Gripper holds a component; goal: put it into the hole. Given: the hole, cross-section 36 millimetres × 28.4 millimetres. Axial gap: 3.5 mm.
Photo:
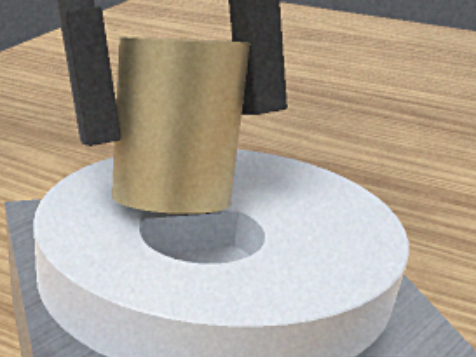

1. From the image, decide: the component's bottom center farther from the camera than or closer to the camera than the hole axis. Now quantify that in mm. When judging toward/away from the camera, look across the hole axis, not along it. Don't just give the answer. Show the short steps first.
Bottom at (170, 199), hole at (202, 231)
Gap along the axis ≈ 3.5 mm
Pushed straight in, it lands at (170, 210)
Its miss has a component of 19.2 px farther from the camera
Scale that way ≈ 1.59 px/mm
Offset = 19.2 / 1.59 = 12.1 mm
=> farther, 12.1 mm
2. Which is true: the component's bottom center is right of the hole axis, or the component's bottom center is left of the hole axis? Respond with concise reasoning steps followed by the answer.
Bottom at (170, 199), hole at (202, 231)
Gap along the axis ≈ 3.5 mm
Pushed straight in, it lands at (170, 210)
Its miss has a component of 33.8 px left
Scale that way ≈ 3.41 px/mm
Offset = 33.8 / 3.41 = 9.9 mm
=> left
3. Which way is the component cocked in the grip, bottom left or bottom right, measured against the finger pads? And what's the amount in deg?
left, 11°
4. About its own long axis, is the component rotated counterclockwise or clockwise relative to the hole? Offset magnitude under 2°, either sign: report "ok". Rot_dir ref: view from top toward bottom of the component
ok
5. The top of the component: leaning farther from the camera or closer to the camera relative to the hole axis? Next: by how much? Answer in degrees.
farther, 14°
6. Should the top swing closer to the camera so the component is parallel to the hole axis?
yes
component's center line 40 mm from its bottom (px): (183, 52)
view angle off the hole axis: 62°
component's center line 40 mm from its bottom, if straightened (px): (181, 58)
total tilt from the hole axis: 14°
